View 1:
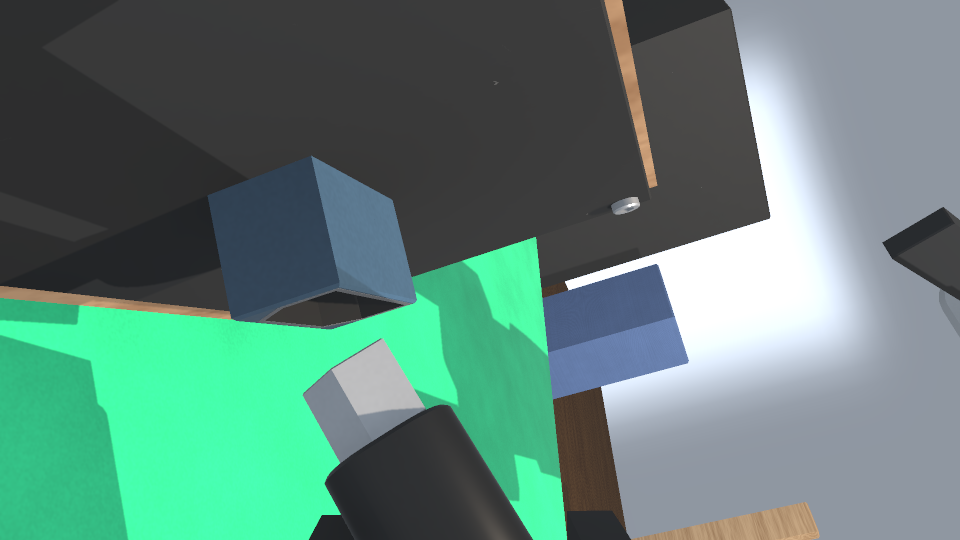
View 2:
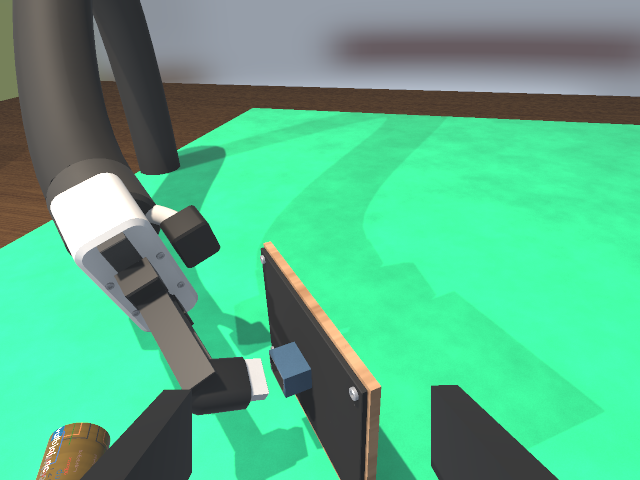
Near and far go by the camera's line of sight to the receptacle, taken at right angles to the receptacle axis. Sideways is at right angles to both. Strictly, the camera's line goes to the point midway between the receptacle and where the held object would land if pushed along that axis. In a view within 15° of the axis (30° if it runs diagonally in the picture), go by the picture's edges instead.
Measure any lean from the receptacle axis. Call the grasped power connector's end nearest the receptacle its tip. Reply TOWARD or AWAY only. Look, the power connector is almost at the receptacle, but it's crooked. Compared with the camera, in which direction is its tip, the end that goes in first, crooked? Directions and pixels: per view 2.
AWAY
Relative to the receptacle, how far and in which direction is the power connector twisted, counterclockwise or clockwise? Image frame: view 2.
It's twisted 20° clockwise.
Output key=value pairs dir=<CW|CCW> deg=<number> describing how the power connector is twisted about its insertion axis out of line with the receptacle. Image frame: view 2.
dir=CW deg=20
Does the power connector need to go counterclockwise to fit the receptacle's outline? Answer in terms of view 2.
Yes
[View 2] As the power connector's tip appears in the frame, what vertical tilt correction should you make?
Tip tilted up
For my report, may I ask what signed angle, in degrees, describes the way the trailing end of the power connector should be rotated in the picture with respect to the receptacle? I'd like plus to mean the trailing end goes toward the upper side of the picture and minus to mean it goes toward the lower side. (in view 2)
-13°
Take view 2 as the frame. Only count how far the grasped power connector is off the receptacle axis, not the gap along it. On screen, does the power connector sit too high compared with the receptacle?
No
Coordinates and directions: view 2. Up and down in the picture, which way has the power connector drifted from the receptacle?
Down
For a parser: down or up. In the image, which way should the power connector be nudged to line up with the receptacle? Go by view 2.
up
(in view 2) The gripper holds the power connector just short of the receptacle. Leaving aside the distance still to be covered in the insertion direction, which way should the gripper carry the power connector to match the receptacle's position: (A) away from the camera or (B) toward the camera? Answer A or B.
A
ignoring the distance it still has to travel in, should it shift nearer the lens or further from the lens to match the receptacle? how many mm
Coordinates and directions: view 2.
further from the lens, 0.8 mm
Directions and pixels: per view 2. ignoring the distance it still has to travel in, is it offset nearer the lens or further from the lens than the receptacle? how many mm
nearer the lens, 0.8 mm
